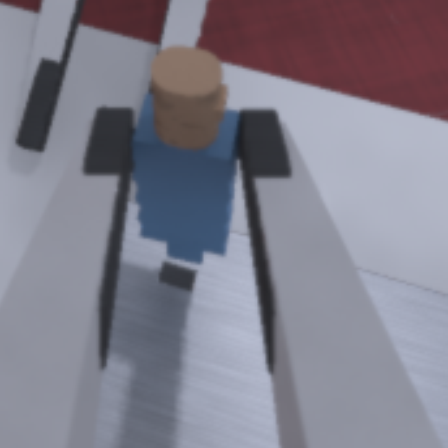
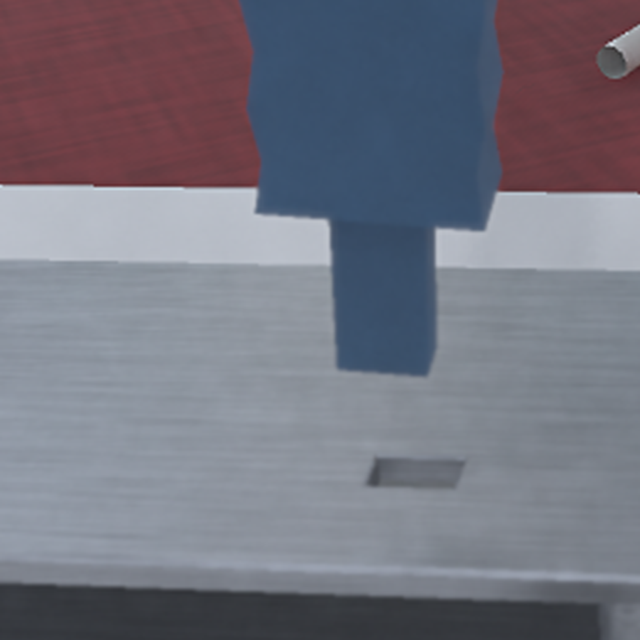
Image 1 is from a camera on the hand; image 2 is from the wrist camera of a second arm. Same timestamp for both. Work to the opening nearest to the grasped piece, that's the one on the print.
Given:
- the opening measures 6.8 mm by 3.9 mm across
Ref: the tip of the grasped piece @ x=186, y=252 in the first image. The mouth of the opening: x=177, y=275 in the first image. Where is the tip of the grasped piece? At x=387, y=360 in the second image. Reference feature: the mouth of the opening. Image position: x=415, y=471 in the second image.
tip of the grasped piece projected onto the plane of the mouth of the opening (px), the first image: x=182, y=269
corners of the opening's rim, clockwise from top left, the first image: x=163, y=260, x=196, y=271, x=191, y=291, x=158, y=280
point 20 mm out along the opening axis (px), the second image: x=385, y=235

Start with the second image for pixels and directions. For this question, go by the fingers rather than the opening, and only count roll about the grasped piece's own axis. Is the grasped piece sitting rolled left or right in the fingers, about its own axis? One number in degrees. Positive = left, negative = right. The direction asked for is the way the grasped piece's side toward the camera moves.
11.7

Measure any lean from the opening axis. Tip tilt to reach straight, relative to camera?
3.0° toward the camera.

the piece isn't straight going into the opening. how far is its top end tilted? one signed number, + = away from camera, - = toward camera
-3.0°
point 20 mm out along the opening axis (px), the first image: x=185, y=241
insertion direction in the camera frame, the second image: [0.03, 0.86, 0.50]
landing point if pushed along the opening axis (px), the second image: x=403, y=481

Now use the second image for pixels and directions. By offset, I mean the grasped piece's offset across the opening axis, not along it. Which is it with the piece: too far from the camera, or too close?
Too close to the camera, 1 mm.

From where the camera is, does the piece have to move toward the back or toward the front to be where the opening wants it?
back

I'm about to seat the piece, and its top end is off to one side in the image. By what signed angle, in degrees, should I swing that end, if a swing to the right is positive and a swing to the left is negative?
-4.5°

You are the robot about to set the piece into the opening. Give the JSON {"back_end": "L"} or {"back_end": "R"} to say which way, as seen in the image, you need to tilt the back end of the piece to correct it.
{"back_end": "L"}
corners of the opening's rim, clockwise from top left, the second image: x=376, y=455, x=464, y=457, x=454, y=487, x=364, y=485
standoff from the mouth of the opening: 11 mm
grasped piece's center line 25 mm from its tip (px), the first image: x=186, y=194
